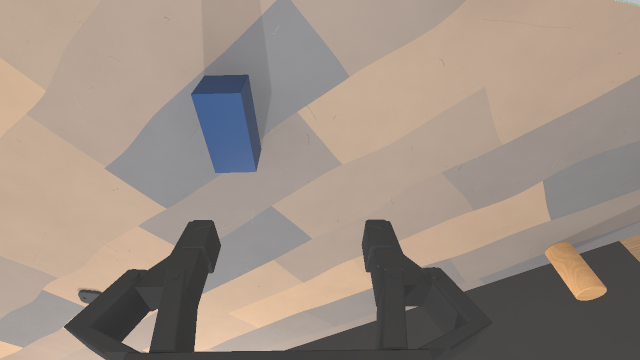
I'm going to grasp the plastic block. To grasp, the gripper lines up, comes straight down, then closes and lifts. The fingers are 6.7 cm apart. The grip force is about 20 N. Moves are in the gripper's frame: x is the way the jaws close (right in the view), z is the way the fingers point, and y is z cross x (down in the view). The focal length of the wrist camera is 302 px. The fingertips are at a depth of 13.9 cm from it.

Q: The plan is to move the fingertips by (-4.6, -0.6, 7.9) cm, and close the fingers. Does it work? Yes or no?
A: Yes

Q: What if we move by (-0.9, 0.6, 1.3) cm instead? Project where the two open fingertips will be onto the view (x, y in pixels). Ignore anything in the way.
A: (208, 220) and (341, 220)

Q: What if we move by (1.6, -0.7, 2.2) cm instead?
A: (257, 189) and (390, 189)

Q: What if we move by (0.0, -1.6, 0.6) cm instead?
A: (213, 199) and (365, 199)

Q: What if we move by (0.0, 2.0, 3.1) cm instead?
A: (237, 214) and (352, 214)

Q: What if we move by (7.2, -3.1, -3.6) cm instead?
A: (406, 259) and (620, 258)

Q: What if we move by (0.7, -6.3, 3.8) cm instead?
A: (225, 66) and (383, 68)
